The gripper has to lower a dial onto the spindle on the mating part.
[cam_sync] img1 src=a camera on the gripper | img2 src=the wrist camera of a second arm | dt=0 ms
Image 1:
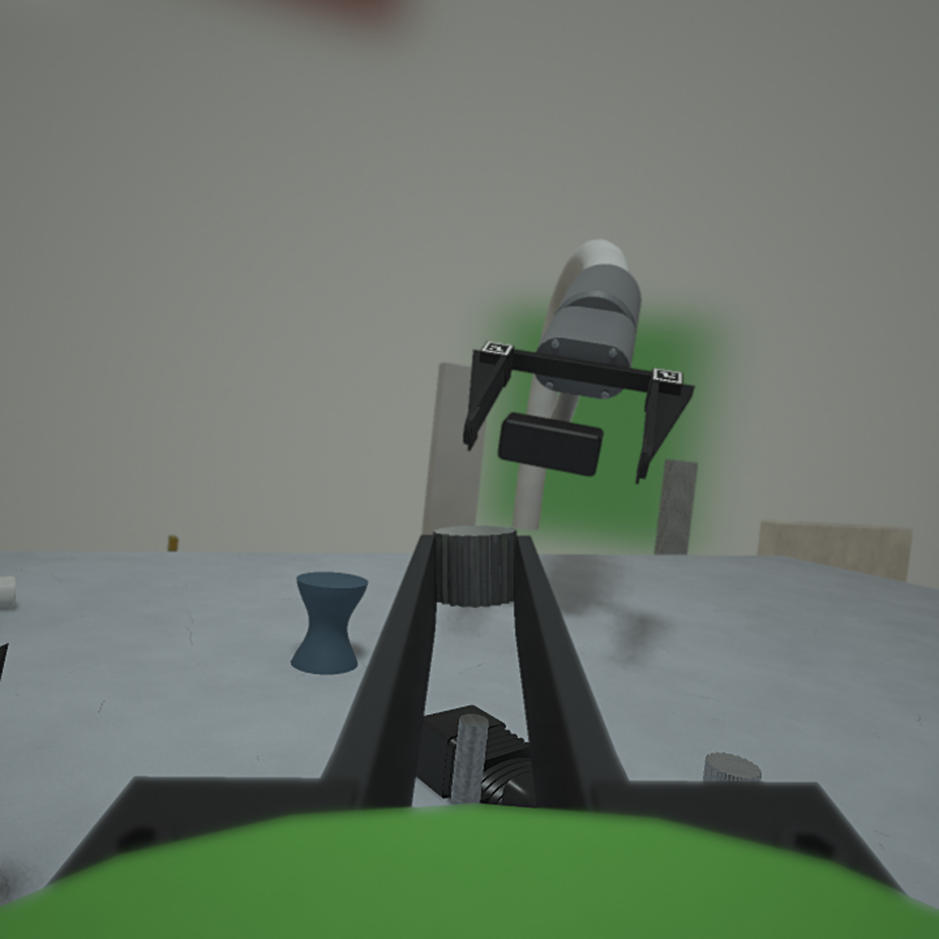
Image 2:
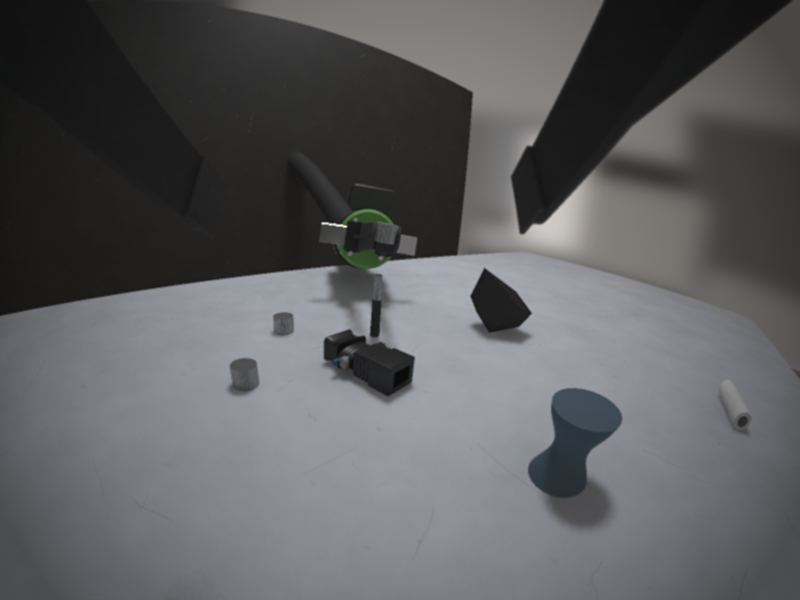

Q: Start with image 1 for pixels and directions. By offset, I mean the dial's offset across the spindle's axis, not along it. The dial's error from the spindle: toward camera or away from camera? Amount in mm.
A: Toward camera, 1.2 mm.

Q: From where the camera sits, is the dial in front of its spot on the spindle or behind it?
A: in front

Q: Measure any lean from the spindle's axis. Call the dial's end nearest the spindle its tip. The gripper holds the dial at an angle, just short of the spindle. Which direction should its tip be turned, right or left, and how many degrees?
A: Left, 7 degrees

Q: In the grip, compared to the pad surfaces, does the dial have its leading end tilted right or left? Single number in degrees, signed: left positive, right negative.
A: -1

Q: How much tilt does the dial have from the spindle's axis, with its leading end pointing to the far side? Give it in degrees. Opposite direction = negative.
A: 0
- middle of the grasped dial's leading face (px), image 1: (475, 597)
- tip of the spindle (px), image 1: (474, 720)
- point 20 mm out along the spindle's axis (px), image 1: (484, 627)
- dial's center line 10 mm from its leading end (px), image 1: (475, 549)
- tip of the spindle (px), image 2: (378, 274)
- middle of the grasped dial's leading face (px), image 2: (383, 241)
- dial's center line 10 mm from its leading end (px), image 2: (386, 229)
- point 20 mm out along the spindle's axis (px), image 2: (380, 249)
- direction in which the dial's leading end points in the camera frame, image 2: [-0.20, 0.94, 0.28]
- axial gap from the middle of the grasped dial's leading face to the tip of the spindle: 26.3 mm
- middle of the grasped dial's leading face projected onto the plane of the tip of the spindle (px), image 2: (381, 274)
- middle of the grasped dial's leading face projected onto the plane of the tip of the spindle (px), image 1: (462, 721)
